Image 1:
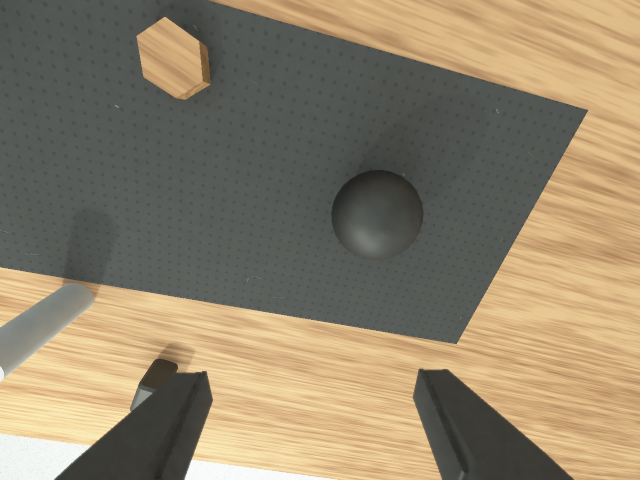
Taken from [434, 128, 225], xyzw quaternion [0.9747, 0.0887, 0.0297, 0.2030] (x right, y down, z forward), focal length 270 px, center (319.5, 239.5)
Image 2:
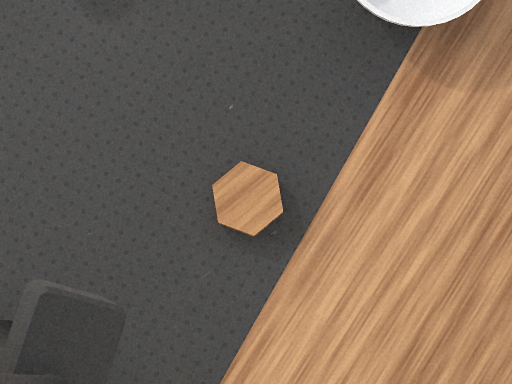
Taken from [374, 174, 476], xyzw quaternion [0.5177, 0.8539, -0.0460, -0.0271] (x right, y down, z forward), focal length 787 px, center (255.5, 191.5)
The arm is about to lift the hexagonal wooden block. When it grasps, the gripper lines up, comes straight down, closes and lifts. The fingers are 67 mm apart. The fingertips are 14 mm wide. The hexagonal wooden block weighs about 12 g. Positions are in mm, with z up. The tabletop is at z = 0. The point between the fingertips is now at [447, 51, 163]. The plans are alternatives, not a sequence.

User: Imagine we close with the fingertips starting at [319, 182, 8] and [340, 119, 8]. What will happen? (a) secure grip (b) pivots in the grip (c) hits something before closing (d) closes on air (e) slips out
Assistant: a

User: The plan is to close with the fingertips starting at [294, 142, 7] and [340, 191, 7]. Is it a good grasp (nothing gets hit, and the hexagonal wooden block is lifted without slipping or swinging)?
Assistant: No.

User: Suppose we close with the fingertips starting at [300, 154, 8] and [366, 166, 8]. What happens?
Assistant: It's held firmly, and lifts cleanly.

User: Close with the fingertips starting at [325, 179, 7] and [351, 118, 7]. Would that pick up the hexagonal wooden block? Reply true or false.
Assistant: true

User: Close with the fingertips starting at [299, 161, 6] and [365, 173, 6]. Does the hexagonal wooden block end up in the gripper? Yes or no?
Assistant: No

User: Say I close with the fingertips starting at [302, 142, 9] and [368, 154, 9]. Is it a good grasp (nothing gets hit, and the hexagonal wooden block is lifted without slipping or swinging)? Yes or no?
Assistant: Yes
